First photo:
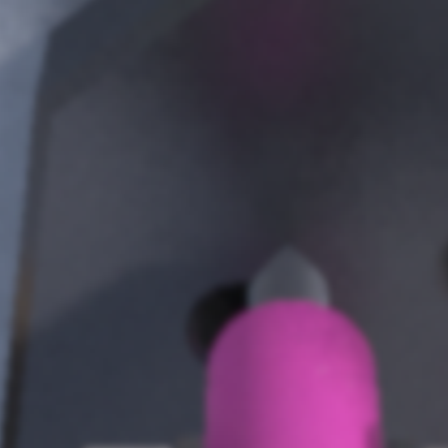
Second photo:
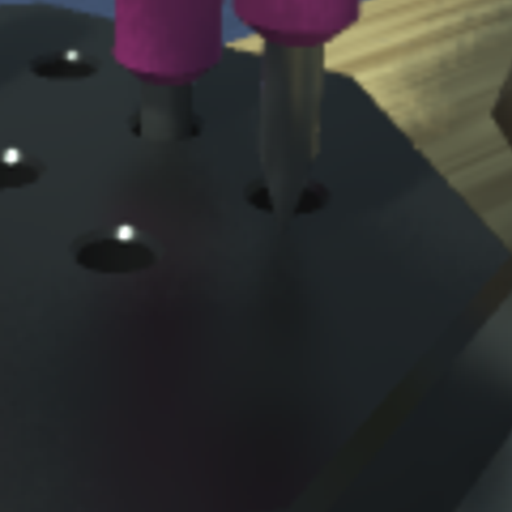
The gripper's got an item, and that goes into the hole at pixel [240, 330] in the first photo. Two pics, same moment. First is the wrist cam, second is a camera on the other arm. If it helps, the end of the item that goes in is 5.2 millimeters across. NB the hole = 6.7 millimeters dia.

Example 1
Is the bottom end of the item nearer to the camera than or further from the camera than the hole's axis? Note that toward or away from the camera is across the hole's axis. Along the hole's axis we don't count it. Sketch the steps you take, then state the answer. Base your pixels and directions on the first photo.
The first photo: tip at (287, 249), hole at (240, 330)
The second photo: tip at (282, 230), hole at (286, 194)
Let g be the gap along the axis, d the offset away from the first photo's camera, and s the offset to the right in the first photo
s ≈ 3.8 mm
In the first photo it looks -5.8 mm out along the axis: 0.43 g + 0.9 d - 0.02 s = -5.8
In the second photo it looks -3.1 mm out along the axis: 0.9 g + 0.38 d - 0.21 s = -3.1
Solving: g = 0.2 mm, d = -6.4 mm
So: nearer

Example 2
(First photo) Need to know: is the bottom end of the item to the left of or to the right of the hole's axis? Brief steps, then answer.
Tip at (287, 249), hole at (240, 330)
Gap along the axis ≈ 0.2 mm
Pushed straight in, it lands at (287, 249)
Its miss has a component of 51.2 px to the right
Scale that way ≈ 13.53 px/mm
Offset = 51.2 / 13.53 = 3.8 mm
So: right
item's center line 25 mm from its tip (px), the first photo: (292, 407)
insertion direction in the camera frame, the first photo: [0.01, -0.44, 0.90]
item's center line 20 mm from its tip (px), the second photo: (295, 16)
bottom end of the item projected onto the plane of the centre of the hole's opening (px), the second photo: (282, 231)

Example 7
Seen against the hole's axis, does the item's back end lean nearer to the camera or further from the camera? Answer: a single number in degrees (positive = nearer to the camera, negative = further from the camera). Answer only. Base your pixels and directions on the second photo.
0
